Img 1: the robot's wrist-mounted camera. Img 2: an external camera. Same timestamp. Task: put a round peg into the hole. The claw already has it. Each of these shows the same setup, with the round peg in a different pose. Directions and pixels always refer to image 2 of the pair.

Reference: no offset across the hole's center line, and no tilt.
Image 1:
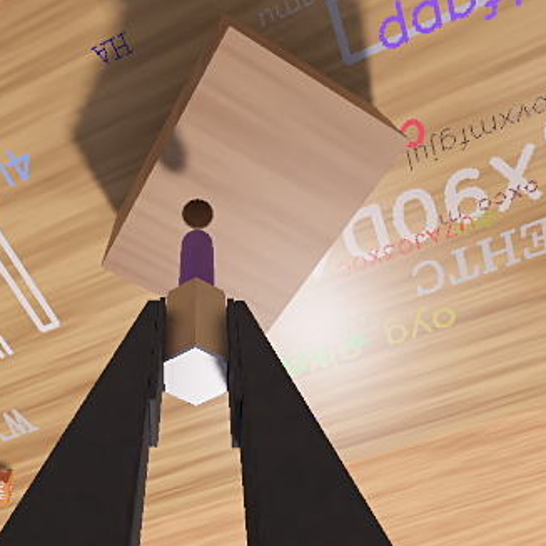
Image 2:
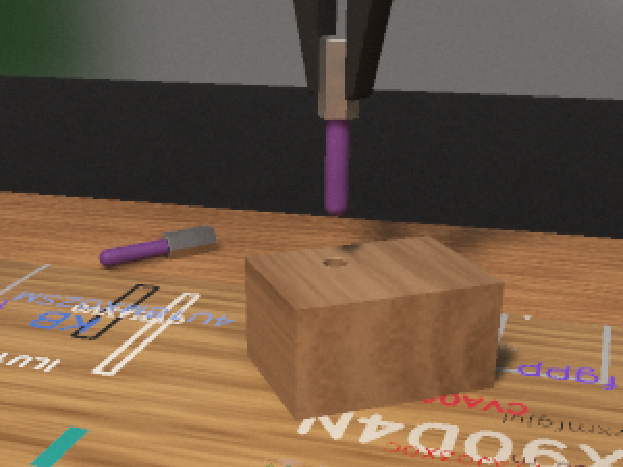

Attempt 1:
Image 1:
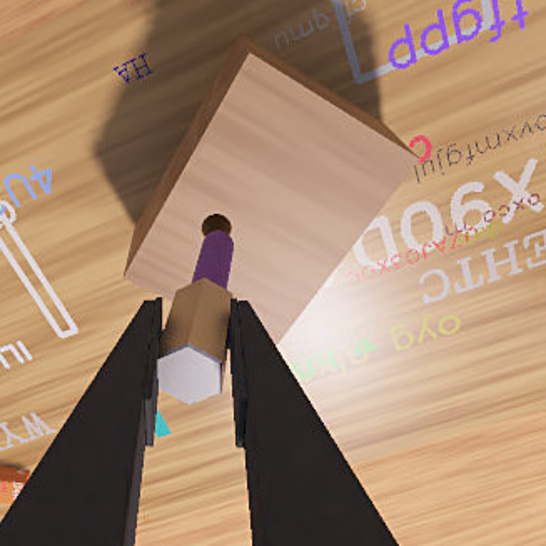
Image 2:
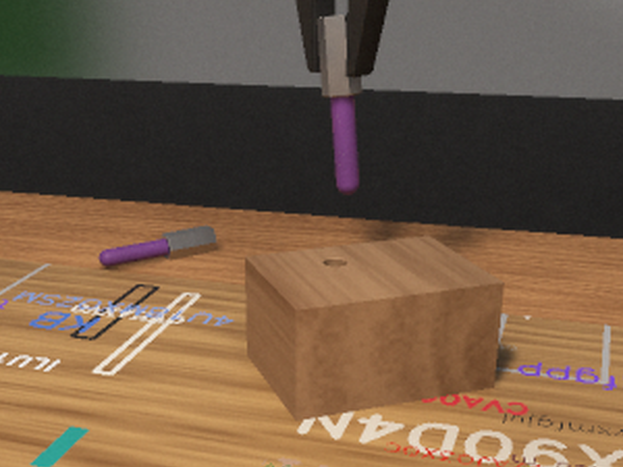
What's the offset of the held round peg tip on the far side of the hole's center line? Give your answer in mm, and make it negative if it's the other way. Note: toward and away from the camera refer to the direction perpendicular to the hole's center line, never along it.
5.3
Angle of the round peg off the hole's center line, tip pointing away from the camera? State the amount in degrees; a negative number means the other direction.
-4
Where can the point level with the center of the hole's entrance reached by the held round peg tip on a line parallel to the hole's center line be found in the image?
(347, 257)
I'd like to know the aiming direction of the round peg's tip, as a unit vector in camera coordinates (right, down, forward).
[0.09, 0.94, 0.34]
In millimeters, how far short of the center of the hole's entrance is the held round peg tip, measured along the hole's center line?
24.6 mm

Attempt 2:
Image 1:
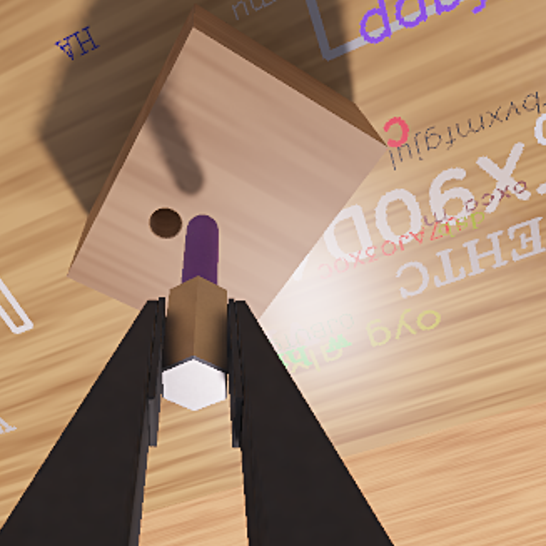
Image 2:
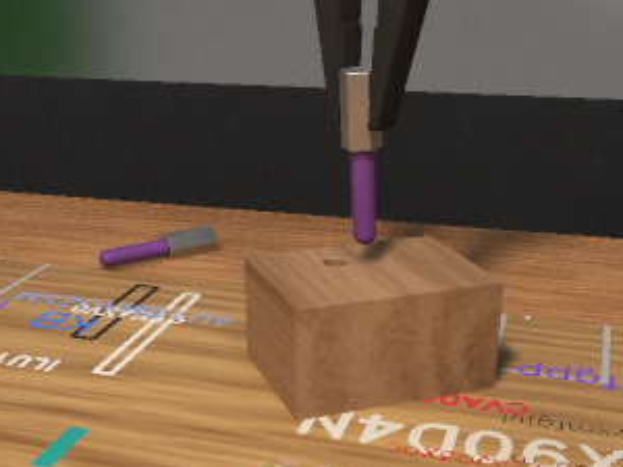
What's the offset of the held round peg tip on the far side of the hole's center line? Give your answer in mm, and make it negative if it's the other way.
-3.2
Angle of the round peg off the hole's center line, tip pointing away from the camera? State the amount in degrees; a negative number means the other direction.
2
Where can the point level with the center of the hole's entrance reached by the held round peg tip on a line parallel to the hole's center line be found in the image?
(364, 265)
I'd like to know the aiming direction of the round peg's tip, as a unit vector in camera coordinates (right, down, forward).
[0.07, 0.90, 0.44]
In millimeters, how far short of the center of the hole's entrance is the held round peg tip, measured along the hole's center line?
8.4 mm

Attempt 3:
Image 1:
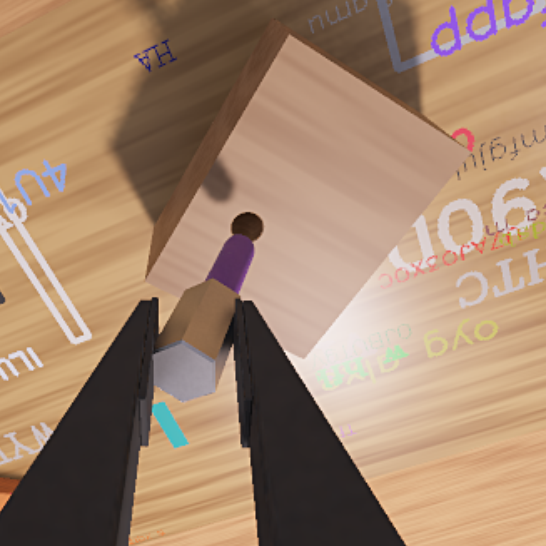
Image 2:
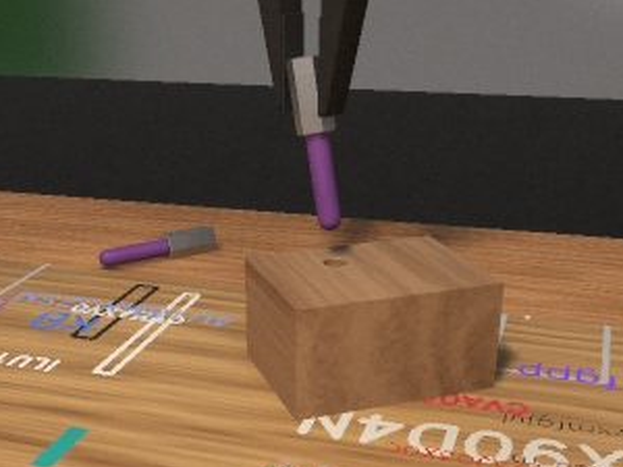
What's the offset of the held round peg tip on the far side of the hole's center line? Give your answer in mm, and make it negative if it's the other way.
1.5
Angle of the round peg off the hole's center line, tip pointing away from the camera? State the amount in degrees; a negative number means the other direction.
-10
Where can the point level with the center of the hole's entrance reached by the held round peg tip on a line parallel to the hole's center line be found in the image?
(330, 260)
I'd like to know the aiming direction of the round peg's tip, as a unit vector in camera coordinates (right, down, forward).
[0.16, 0.95, 0.25]
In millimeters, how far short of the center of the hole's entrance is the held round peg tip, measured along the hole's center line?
11.9 mm
